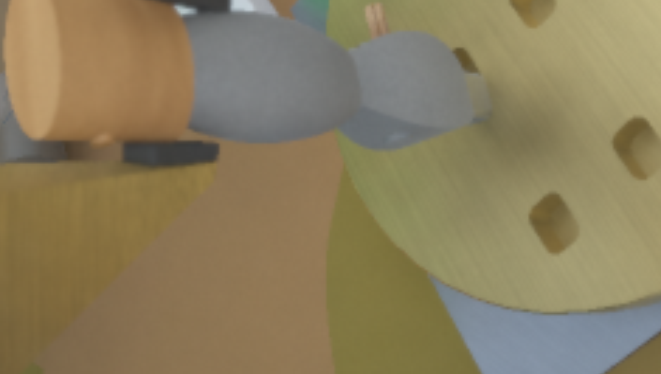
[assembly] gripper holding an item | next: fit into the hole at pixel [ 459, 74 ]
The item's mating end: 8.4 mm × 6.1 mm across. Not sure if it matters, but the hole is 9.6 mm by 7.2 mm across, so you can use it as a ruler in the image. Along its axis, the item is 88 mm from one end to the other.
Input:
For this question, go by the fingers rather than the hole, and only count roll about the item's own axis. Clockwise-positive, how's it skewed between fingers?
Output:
-22°
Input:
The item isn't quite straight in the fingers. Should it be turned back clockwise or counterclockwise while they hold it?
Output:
It should be turned back clockwise, 22 degrees.
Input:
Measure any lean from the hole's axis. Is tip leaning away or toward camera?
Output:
away
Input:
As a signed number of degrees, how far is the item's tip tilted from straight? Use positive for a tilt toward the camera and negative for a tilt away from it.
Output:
-8°
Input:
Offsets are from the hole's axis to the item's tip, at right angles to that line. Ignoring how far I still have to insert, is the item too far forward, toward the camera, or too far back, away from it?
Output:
It's too far forward.
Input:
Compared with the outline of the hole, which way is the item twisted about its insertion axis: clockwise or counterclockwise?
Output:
It's twisted clockwise.
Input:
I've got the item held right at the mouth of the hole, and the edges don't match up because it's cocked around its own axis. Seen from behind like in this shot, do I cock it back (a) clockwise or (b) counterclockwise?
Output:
b
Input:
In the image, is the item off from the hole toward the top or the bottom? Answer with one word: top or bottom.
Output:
bottom
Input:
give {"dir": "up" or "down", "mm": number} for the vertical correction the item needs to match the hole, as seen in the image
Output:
{"dir": "up", "mm": 3.4}
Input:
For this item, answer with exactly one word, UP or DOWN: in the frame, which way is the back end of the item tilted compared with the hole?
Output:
DOWN
